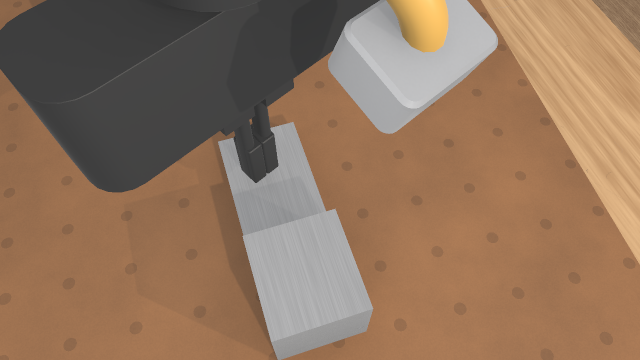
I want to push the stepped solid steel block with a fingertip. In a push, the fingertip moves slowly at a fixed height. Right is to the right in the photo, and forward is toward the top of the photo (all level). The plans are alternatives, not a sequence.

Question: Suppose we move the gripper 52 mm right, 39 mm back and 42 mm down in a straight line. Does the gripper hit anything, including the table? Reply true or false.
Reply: true

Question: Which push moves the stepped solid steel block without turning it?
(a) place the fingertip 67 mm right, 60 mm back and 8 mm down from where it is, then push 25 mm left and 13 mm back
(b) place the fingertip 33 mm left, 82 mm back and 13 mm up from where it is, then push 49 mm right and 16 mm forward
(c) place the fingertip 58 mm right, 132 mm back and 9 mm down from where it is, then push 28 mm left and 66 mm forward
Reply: (c)

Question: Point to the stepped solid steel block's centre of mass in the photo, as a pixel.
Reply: (295, 252)

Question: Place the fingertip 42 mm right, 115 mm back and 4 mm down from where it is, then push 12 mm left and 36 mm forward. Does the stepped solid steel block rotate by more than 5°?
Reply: No

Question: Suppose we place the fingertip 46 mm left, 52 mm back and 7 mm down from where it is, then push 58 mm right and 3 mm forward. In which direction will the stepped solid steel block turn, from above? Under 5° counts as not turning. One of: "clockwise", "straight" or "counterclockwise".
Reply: straight
